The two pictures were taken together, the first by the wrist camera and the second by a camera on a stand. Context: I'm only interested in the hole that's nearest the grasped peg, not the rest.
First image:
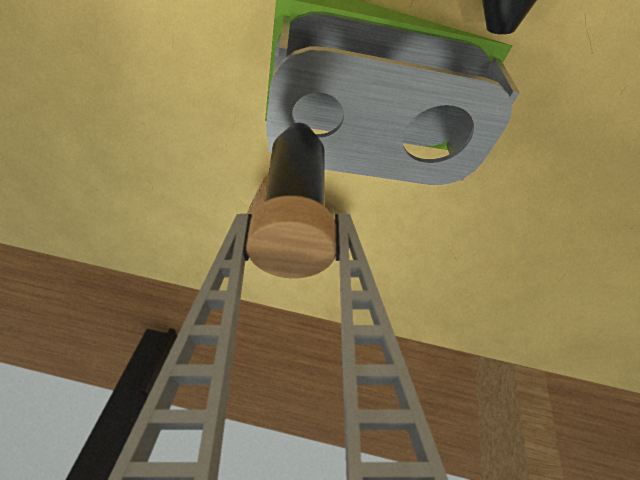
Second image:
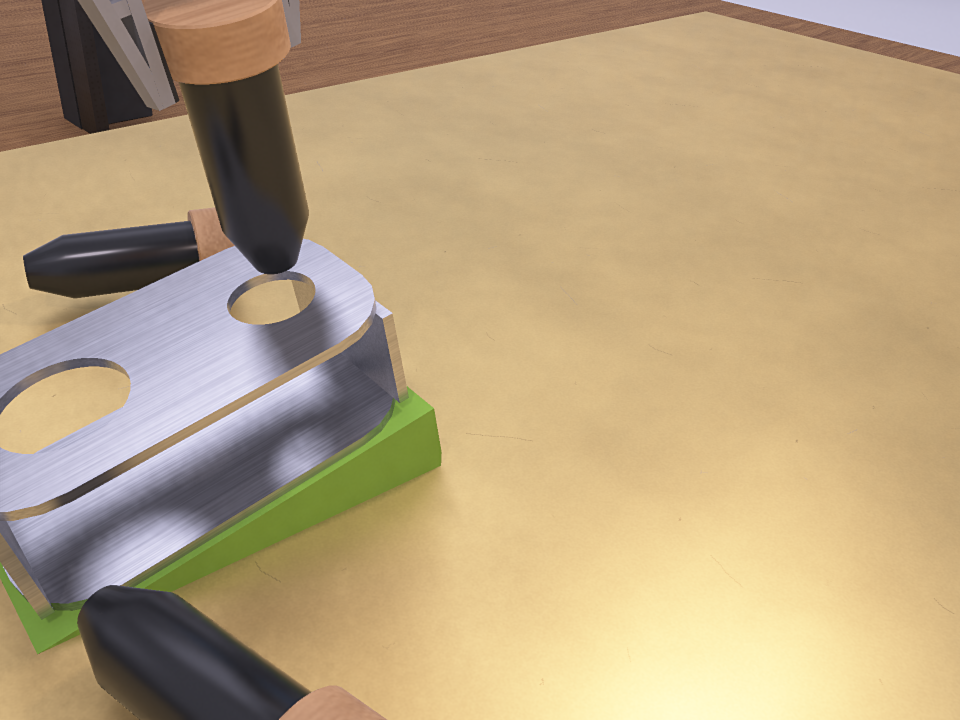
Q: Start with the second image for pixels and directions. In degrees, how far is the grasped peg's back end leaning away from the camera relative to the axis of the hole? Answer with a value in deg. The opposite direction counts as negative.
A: -2

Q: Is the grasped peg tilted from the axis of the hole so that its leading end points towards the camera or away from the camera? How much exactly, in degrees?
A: 2 degrees away

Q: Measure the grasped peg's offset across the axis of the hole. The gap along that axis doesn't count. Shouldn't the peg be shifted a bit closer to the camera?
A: Yes

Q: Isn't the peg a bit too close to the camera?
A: No

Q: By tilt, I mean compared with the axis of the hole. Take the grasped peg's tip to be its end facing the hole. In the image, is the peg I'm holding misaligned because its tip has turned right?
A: No

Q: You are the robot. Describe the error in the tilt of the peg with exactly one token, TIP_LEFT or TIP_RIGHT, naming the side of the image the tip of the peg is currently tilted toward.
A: TIP_LEFT
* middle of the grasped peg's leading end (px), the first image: (299, 133)
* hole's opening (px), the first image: (318, 116)
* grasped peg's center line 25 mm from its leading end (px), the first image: (297, 170)
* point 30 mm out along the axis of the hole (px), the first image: (317, 162)
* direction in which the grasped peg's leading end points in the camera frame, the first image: [0.01, -0.76, 0.65]
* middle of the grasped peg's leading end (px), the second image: (276, 261)
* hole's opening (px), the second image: (271, 296)
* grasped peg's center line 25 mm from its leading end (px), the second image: (254, 176)
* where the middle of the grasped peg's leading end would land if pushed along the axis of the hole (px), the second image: (279, 273)
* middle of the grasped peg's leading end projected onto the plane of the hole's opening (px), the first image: (299, 128)
